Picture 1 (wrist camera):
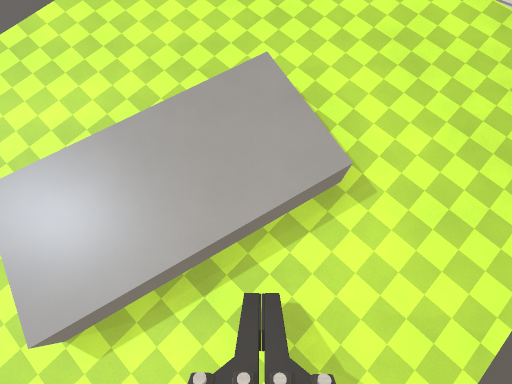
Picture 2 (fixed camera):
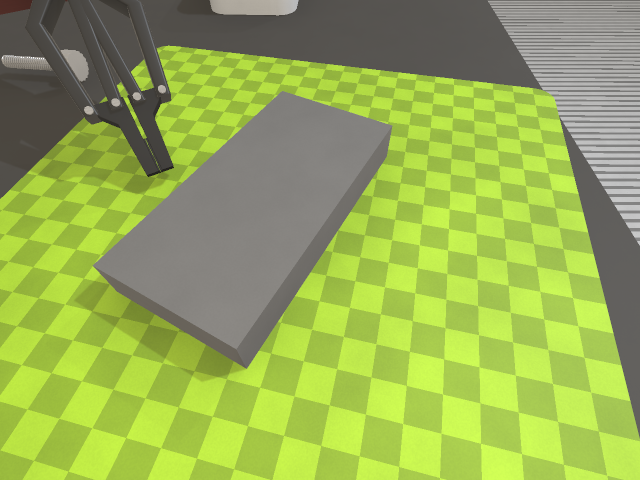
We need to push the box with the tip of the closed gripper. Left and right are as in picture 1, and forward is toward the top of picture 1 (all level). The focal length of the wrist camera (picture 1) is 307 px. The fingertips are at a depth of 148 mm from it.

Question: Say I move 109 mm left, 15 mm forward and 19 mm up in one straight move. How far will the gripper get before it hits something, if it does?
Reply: About 43 mm
